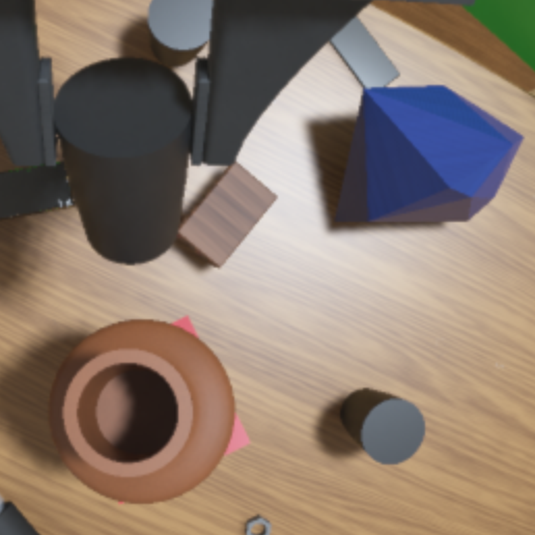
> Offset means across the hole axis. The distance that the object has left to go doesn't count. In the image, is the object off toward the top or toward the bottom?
Top
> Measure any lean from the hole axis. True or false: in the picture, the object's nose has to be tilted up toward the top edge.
True
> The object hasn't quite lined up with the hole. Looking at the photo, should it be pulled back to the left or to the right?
It should be pulled back to the left.
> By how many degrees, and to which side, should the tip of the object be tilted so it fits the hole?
1.7° to the right
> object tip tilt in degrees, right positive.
-1.7
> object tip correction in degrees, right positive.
1.7
